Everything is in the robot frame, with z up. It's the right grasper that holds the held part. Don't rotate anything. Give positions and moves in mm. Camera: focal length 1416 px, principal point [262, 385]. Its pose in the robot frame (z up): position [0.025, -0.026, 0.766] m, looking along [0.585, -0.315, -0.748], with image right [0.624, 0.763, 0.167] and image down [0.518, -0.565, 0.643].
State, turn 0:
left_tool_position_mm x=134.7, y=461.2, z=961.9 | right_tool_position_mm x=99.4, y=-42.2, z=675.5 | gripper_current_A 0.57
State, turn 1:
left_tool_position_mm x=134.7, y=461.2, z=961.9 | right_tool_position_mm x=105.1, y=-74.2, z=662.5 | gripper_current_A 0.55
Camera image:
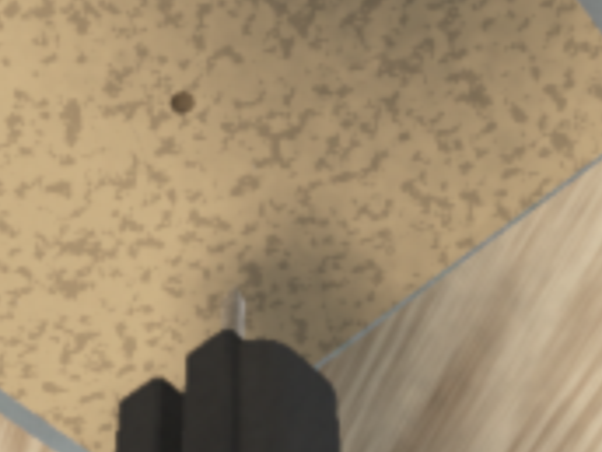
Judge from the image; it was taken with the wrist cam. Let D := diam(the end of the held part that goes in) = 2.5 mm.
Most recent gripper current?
0.55 A

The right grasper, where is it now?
x=105.1, y=-74.2, z=662.5
